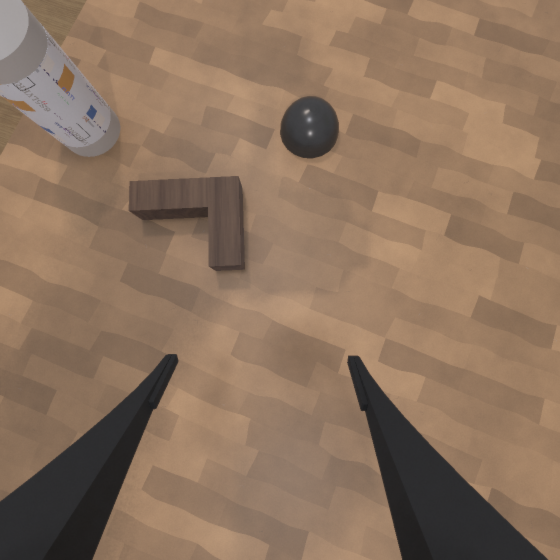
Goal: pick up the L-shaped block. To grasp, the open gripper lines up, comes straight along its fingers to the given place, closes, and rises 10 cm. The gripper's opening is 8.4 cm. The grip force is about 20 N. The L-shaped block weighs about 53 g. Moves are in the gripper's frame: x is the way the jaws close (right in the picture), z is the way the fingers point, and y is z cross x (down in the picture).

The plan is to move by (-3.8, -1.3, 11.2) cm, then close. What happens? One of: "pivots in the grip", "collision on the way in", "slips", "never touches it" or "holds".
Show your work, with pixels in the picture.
Open fingertips: (176, 250) and (275, 250)
Their height above the table: 1.8 cm
Way in: clear.
The fingers overlap it by 0.7 cm from their tips.
Width at the pads: 2.6 cm
Once gripped, the pads press on it head-on.
Weight: about 53 g
Center of mass: (201, 213)
The pads can hold that.
Answer: holds
